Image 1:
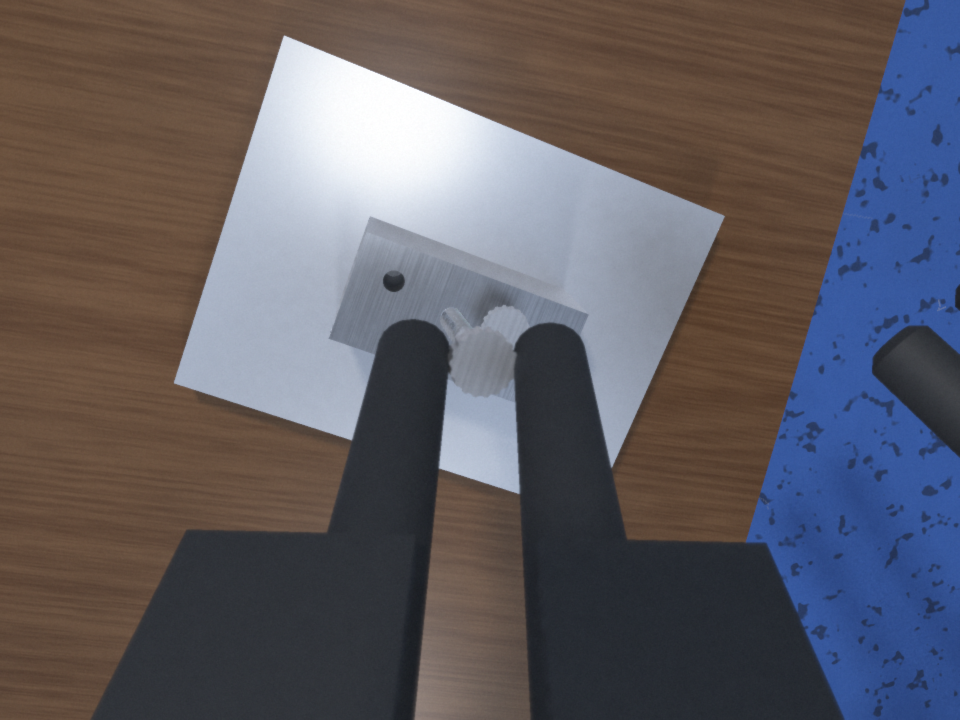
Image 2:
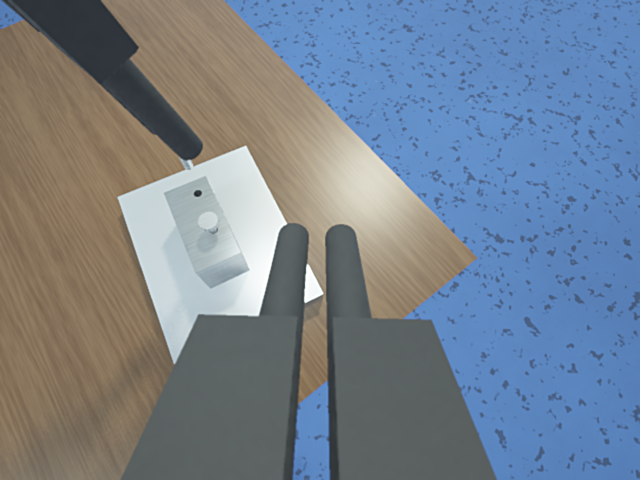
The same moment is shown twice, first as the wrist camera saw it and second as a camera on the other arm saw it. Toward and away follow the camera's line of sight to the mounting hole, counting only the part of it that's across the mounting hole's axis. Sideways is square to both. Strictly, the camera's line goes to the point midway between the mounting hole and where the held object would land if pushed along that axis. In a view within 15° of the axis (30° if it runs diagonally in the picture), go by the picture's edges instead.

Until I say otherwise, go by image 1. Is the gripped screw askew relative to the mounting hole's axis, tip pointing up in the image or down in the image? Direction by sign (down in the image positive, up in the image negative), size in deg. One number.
0
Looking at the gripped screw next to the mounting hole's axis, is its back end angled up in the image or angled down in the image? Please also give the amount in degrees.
0°
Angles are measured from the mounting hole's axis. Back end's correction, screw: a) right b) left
b
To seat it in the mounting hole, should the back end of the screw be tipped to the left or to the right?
left
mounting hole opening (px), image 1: [393, 281]
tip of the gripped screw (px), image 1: [451, 318]
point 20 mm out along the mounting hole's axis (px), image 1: [394, 301]
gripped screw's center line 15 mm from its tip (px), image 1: [466, 340]
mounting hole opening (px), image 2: [197, 193]
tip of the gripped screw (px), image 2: [188, 166]
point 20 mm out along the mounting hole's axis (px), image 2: [185, 172]
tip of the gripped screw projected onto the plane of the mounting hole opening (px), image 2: [209, 204]
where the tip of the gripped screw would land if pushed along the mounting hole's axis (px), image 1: [440, 280]
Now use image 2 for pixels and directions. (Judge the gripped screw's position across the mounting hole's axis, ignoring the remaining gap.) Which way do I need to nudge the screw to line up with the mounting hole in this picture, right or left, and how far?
Left, 2.6 mm
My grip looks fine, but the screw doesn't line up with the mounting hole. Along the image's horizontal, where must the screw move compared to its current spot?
To the left of it.
